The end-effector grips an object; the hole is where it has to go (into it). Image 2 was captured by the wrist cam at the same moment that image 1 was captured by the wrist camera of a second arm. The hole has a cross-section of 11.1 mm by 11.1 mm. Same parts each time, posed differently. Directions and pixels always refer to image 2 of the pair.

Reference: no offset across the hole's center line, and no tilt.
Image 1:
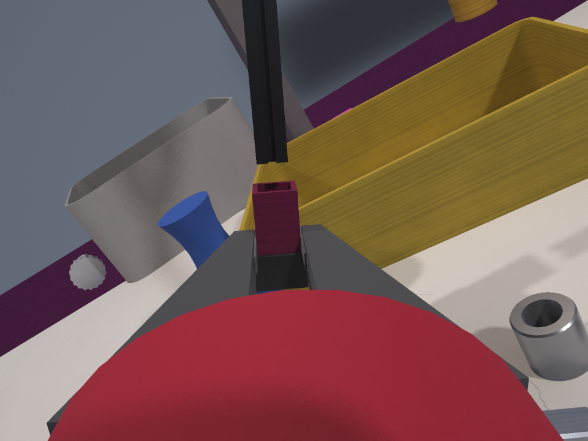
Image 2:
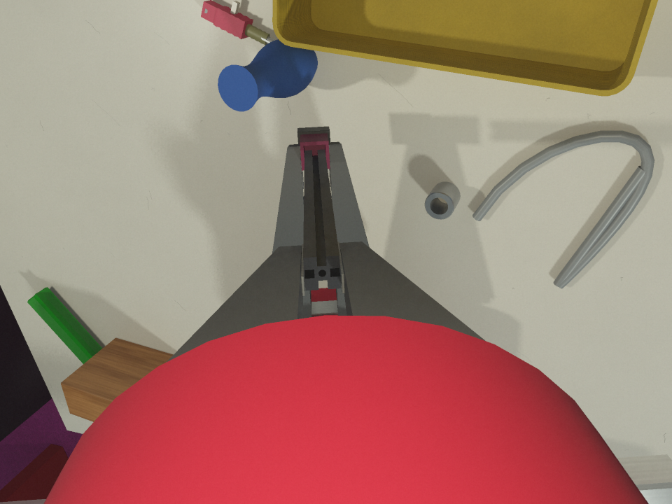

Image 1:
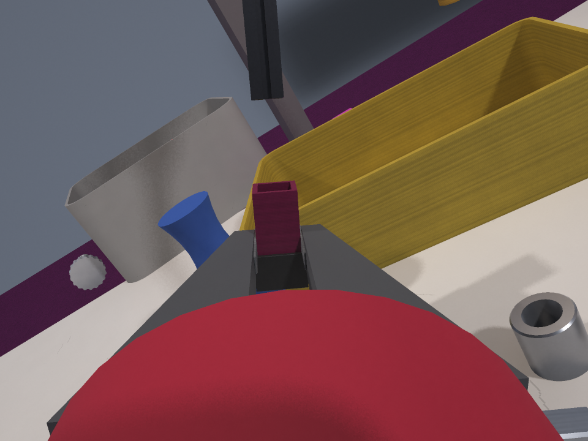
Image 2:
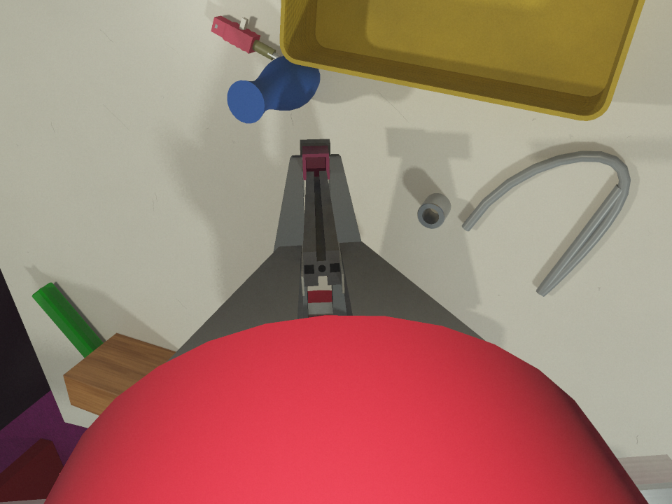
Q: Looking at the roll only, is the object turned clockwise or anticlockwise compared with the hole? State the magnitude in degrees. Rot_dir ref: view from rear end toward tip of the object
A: 2° anticlockwise
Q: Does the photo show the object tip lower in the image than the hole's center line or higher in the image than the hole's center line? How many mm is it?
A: 0 mm
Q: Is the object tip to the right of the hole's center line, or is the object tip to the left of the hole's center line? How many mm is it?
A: 0 mm
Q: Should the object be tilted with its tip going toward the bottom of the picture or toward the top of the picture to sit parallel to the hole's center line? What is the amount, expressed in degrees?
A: 5° up
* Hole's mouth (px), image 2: (316, 167)
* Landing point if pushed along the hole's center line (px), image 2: (316, 167)

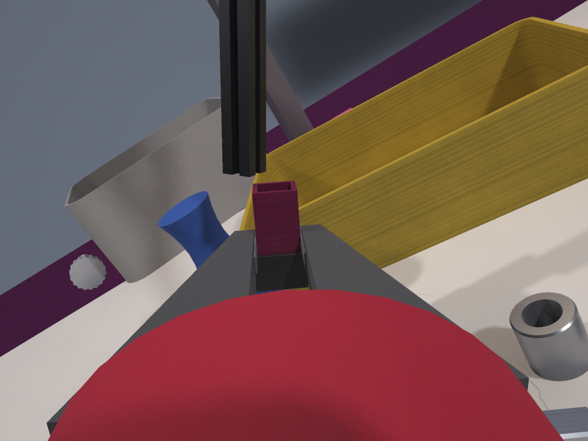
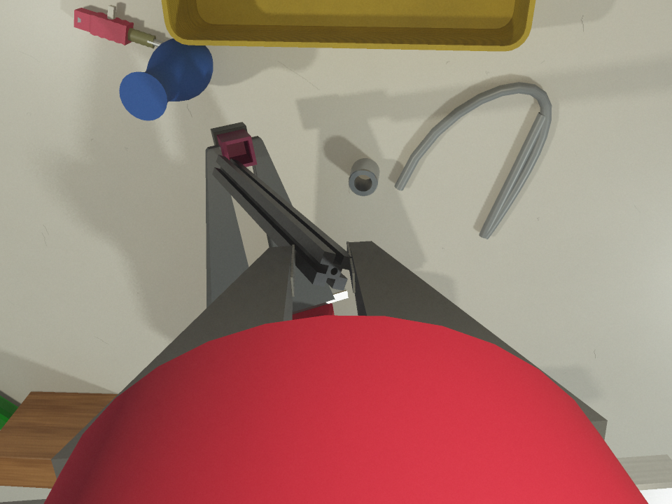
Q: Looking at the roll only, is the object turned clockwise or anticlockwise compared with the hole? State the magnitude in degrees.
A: 31° clockwise
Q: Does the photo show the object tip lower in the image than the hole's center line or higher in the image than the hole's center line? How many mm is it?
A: 5 mm lower
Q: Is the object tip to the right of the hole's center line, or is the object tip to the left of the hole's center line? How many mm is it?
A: 8 mm left
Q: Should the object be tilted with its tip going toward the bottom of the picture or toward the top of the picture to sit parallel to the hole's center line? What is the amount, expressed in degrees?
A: 0°
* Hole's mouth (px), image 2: (239, 153)
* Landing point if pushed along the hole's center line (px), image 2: (223, 164)

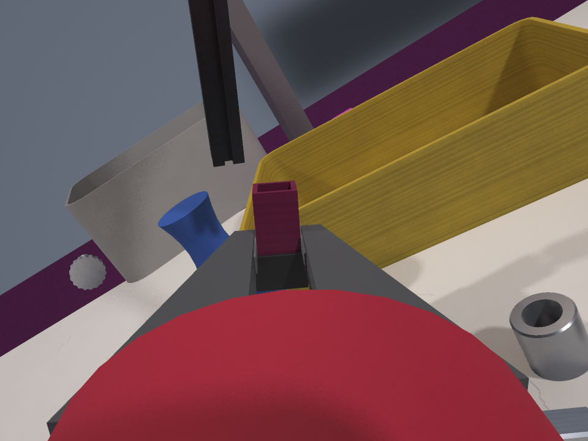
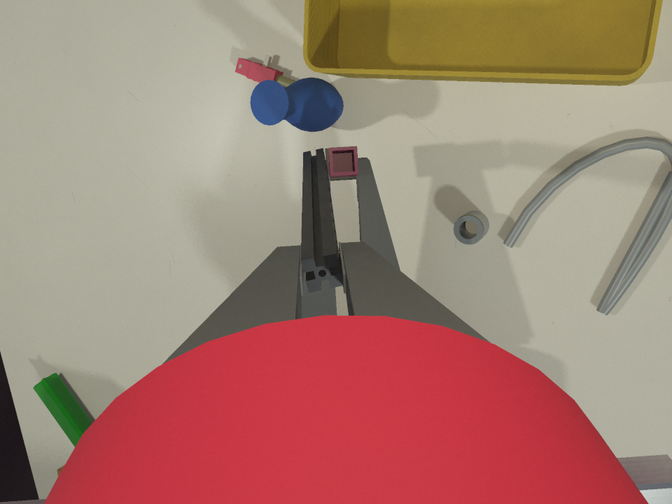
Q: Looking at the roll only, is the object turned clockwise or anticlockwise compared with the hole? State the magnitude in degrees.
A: 9° anticlockwise
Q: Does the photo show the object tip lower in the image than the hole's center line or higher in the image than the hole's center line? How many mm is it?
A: 0 mm
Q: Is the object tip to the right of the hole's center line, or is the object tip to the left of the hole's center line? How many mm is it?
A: 14 mm left
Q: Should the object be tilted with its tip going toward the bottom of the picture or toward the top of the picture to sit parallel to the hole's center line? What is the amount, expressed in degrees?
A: 17° down
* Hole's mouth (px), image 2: (343, 161)
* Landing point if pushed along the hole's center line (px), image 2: (315, 161)

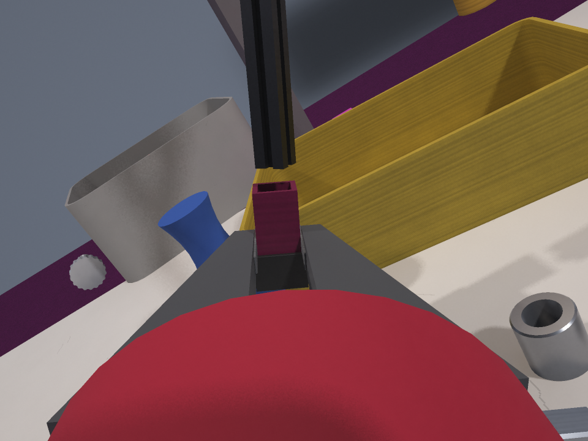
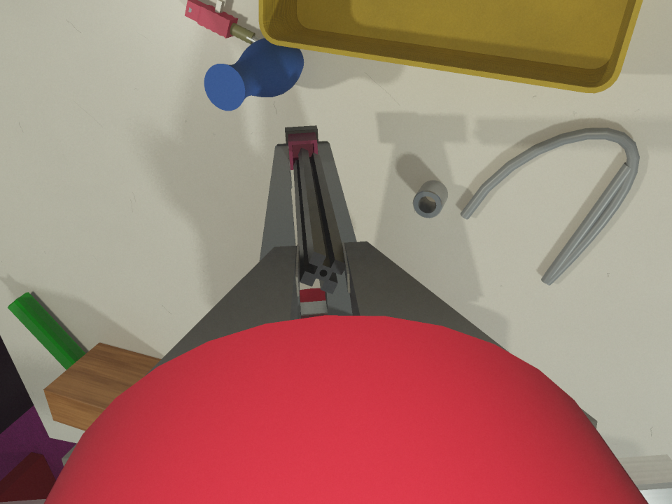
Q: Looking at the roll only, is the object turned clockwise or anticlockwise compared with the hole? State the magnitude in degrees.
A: 27° clockwise
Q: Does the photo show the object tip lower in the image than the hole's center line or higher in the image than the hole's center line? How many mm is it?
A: 1 mm lower
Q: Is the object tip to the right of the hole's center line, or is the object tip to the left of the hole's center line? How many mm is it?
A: 1 mm right
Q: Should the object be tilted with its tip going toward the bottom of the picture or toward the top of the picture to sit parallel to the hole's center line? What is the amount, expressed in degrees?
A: 0°
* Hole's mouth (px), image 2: (303, 155)
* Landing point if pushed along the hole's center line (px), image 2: (306, 157)

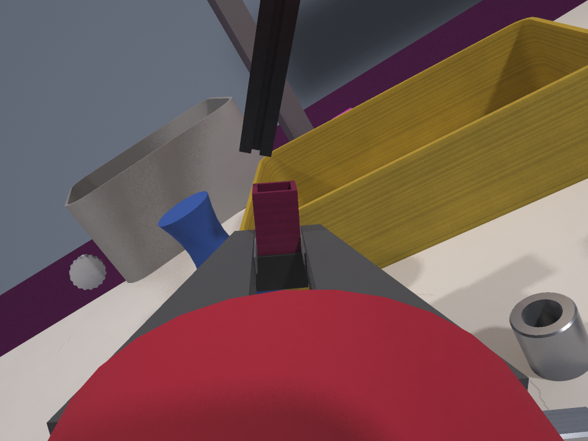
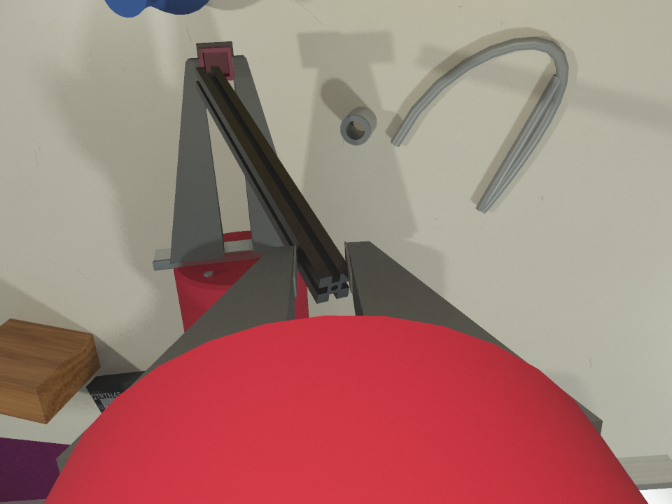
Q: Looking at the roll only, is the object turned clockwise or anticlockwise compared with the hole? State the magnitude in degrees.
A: 3° clockwise
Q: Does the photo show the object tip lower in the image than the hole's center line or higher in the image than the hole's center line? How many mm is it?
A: 4 mm lower
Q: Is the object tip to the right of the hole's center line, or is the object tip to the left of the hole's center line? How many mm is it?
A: 4 mm left
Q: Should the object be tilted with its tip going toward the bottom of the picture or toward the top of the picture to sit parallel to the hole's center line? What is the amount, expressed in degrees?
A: 20° down
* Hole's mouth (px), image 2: (216, 64)
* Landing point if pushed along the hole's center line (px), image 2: (207, 74)
